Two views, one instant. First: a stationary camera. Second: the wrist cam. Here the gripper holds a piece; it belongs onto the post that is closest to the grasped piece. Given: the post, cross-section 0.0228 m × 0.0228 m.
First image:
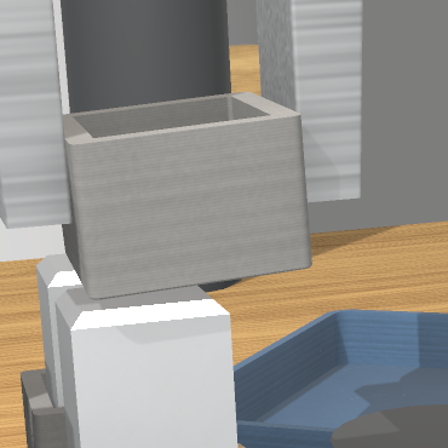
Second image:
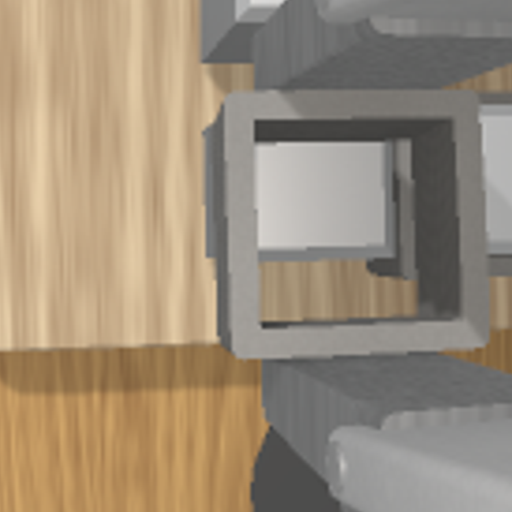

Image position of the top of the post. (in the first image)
(137, 293)
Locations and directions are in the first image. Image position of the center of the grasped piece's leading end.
(182, 259)
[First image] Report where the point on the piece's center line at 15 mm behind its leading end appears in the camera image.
(171, 159)
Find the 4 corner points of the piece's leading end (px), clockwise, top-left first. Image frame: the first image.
(64, 252), (259, 224), (315, 268), (90, 301)
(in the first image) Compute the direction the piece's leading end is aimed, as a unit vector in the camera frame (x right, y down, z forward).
[0.10, 0.95, 0.31]
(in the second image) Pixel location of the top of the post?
(320, 181)
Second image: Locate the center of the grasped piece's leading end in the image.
(328, 230)
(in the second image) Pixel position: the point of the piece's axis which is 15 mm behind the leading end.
(349, 224)
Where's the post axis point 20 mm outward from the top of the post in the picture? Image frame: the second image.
(358, 173)
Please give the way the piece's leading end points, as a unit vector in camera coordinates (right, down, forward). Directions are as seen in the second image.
[-0.07, 0.05, 1.00]
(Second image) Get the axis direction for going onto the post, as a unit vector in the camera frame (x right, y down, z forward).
[-0.14, 0.00, 0.99]
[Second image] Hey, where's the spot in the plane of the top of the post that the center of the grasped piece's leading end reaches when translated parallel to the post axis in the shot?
(320, 230)
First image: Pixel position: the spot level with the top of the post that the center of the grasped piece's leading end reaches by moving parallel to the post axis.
(184, 289)
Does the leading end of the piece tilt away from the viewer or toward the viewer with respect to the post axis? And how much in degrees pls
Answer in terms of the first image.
4° away
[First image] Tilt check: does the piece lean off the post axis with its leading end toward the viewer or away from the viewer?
away
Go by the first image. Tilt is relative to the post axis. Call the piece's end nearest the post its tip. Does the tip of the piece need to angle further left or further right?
Further left
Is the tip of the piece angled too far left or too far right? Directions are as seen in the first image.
Too far right
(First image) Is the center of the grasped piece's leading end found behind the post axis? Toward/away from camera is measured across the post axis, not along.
yes
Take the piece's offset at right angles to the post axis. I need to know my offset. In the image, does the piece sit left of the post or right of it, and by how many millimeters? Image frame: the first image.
Right of it, 7.0 mm
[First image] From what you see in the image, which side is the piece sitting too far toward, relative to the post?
The right
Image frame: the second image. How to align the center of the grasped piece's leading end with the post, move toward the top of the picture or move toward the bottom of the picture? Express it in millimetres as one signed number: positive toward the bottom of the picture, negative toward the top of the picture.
-7.0
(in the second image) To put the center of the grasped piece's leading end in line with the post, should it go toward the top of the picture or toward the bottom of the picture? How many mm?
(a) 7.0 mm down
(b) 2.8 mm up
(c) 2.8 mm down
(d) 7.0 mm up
d
